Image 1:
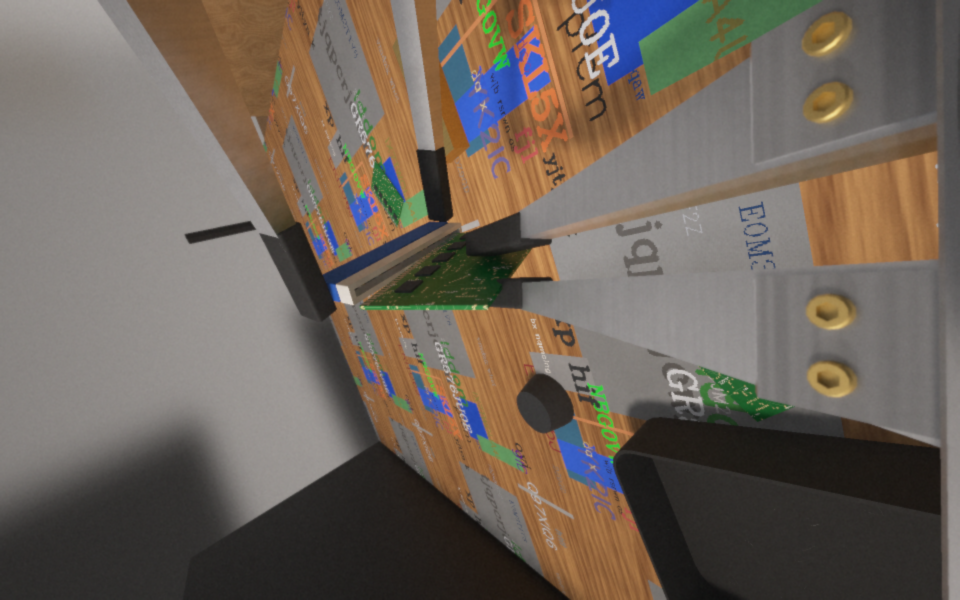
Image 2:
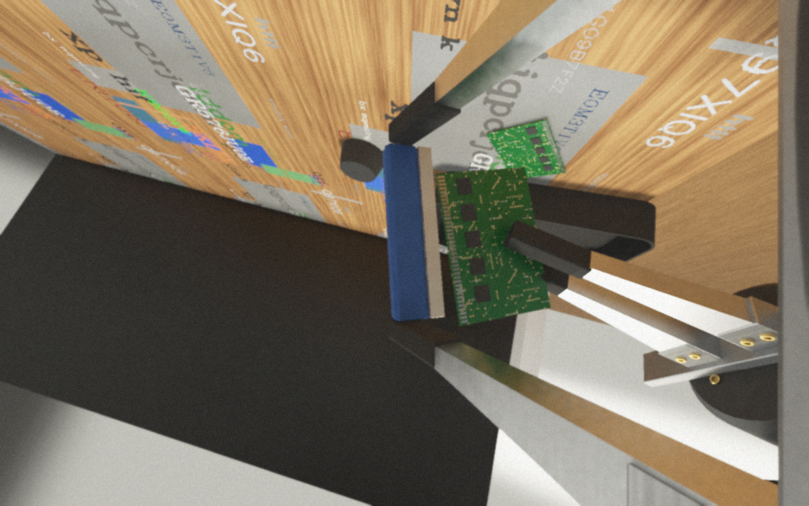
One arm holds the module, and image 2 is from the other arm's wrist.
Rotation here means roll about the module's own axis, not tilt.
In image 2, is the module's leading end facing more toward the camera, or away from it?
Toward
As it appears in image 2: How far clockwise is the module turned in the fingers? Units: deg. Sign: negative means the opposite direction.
+27
